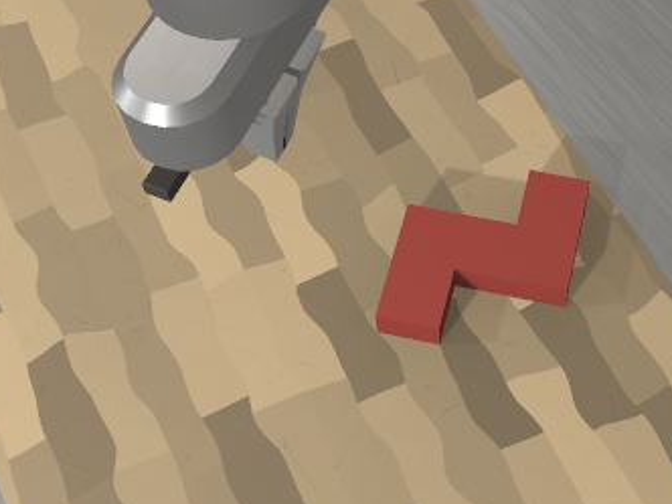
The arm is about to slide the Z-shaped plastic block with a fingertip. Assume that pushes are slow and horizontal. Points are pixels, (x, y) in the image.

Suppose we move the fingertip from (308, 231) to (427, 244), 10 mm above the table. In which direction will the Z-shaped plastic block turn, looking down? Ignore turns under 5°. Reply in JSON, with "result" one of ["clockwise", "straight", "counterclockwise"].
{"result": "straight"}
